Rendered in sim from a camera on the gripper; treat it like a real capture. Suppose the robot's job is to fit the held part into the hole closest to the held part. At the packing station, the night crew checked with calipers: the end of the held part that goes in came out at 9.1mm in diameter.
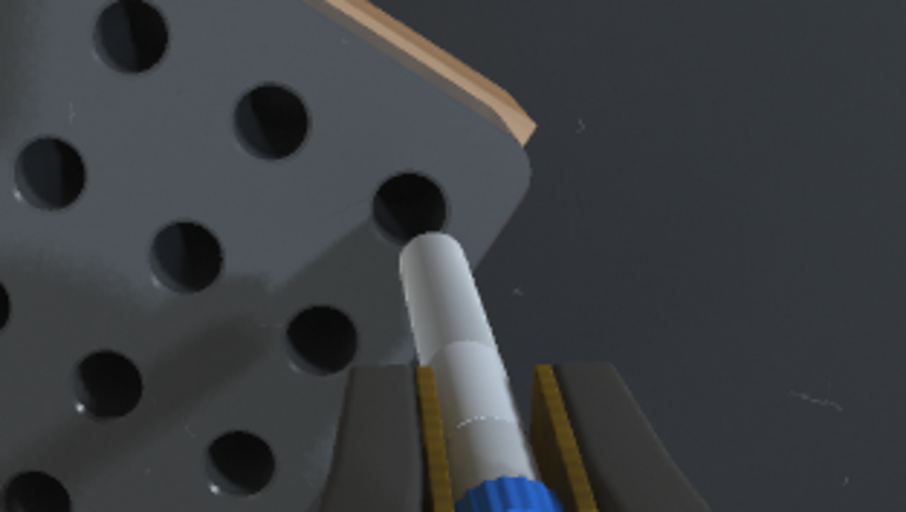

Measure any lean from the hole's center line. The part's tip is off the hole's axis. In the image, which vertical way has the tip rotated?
Up
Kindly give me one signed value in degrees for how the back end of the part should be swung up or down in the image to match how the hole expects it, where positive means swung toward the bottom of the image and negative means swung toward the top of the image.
-8°
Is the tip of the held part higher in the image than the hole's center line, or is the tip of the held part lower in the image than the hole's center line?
Lower
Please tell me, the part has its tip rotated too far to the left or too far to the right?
Too far to the left.
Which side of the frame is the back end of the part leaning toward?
Right
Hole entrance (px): (409, 211)
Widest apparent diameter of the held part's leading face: 60 px
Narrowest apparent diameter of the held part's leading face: 55 px
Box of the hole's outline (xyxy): [371, 174, 446, 247]
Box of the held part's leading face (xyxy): [401, 233, 461, 288]
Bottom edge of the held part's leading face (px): (430, 288)
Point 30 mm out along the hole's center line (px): (416, 259)
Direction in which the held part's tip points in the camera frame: [-0.05, -0.42, 0.91]
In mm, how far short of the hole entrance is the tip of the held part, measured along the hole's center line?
Can't tell exactly when looking along the axis: about 1 to 22 mm. A side view would help.
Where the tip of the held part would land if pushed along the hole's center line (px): (425, 232)
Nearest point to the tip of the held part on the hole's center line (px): (413, 238)
